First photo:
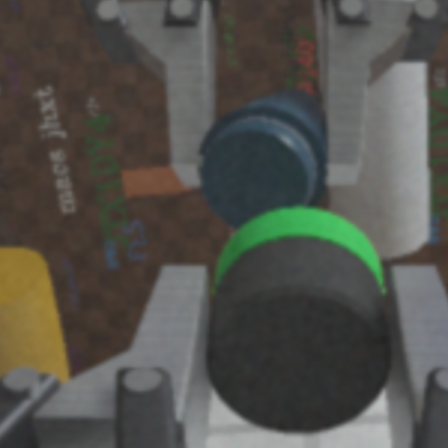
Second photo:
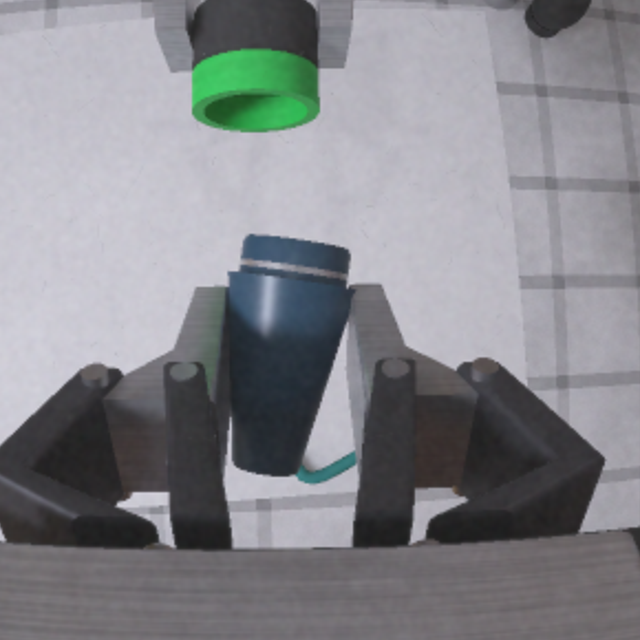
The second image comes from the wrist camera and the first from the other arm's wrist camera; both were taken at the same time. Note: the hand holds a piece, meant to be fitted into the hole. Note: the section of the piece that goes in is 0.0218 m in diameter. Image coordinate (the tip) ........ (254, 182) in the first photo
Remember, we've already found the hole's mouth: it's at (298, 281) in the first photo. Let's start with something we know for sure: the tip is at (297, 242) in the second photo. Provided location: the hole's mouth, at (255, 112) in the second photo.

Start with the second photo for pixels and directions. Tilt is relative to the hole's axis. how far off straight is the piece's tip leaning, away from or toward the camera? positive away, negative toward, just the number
-6°
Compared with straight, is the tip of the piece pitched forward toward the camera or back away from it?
The tip is pitched forward toward the camera.
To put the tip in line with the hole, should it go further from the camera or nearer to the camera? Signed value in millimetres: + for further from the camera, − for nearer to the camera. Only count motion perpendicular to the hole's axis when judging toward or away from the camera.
4.1
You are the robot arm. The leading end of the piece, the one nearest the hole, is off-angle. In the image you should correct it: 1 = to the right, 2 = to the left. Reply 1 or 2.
2
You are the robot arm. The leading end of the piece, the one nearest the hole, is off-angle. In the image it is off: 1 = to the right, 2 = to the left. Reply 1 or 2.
1
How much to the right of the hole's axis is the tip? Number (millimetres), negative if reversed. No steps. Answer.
8.4
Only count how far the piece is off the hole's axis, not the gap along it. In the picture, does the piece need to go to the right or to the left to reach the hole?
It needs to go to the left.
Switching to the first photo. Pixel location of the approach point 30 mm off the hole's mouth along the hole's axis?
(298, 199)
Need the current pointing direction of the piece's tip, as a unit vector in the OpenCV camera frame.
[-0.16, 0.47, -0.87]
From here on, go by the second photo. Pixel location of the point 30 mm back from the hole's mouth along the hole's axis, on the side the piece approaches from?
(256, 250)
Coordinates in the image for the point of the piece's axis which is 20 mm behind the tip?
(283, 341)
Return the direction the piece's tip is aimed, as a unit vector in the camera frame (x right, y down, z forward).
[0.14, -0.99, -0.06]
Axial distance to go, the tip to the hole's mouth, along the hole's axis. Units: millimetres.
29.3 mm
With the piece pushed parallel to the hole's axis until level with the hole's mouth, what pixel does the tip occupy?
(295, 105)
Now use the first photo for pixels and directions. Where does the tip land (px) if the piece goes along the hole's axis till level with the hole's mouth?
(247, 260)
